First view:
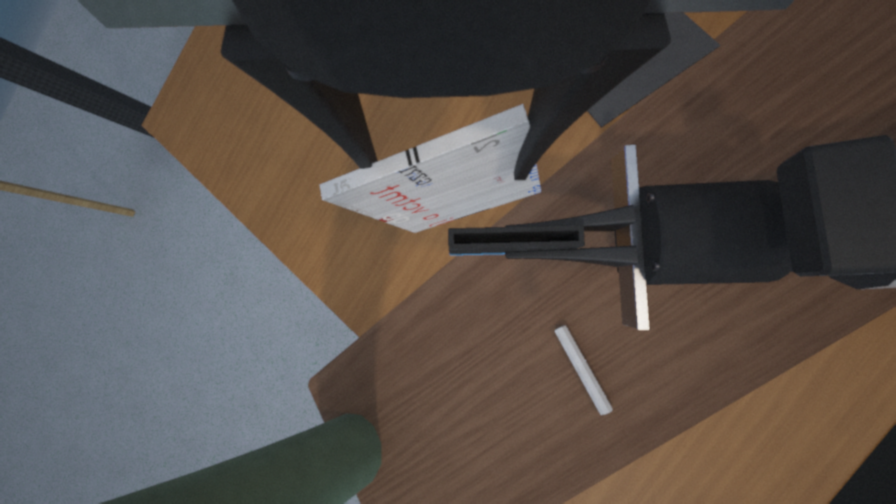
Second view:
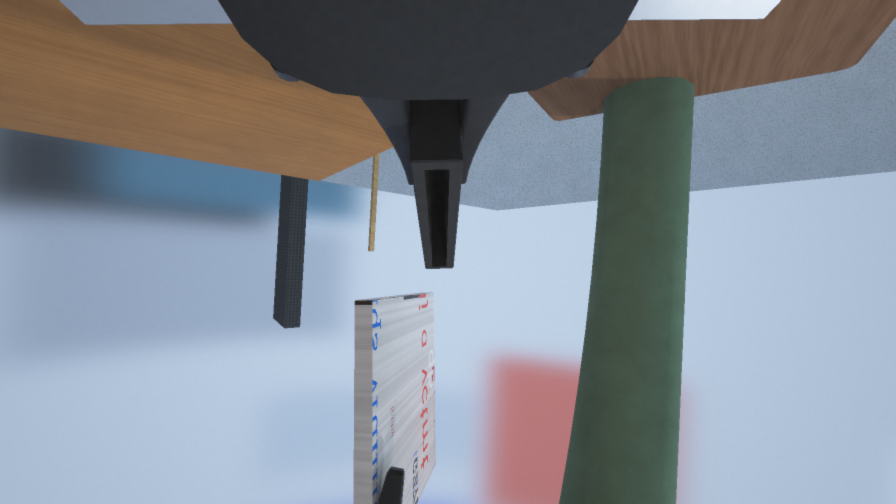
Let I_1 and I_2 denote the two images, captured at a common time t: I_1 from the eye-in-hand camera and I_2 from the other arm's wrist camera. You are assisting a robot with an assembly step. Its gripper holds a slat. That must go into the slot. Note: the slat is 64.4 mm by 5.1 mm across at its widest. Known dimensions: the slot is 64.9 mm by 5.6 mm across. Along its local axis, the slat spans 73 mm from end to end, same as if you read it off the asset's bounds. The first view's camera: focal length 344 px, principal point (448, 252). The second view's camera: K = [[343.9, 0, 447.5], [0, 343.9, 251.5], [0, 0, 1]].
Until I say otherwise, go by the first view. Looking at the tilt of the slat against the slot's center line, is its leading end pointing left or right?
right
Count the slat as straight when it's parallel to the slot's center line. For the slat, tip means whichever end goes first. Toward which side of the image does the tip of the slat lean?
Right
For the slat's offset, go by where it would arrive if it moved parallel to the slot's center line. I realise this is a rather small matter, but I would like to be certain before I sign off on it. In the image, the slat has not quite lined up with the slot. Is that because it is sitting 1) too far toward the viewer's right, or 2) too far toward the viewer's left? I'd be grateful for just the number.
2
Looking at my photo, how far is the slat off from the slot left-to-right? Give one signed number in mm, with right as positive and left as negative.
-23 mm
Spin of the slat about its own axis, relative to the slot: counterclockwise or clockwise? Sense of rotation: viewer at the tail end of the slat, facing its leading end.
counterclockwise
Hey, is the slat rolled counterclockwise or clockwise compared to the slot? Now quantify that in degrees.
counterclockwise, 13 degrees
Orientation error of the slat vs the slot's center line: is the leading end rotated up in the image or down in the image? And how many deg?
0 degrees
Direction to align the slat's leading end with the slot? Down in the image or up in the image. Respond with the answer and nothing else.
down
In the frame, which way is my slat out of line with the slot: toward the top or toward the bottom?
top
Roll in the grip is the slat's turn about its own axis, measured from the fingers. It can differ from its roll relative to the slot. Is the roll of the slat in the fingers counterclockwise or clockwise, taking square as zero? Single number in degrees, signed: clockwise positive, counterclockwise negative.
-13
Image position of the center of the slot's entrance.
(516, 237)
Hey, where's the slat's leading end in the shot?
(473, 208)
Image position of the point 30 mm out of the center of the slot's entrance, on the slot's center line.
(528, 228)
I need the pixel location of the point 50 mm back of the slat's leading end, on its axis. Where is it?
(440, 178)
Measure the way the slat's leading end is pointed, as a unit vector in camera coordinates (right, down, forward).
[0.30, 0.09, 0.95]
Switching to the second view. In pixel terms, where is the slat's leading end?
(404, 295)
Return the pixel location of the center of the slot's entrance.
(438, 231)
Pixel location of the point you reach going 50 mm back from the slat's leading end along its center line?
(405, 443)
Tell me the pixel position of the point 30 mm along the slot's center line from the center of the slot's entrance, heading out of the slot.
(441, 330)
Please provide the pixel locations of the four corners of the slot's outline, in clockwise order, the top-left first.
(424, 169), (449, 169), (446, 266), (432, 266)
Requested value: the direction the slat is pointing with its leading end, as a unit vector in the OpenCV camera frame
[-0.02, -1.00, 0.09]
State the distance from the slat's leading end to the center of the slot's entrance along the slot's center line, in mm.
14 mm
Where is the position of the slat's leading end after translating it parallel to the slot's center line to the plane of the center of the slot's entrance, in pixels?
(404, 258)
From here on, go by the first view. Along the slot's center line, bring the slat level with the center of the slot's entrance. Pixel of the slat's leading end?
(472, 214)
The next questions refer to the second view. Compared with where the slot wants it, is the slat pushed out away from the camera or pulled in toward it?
Pushed out
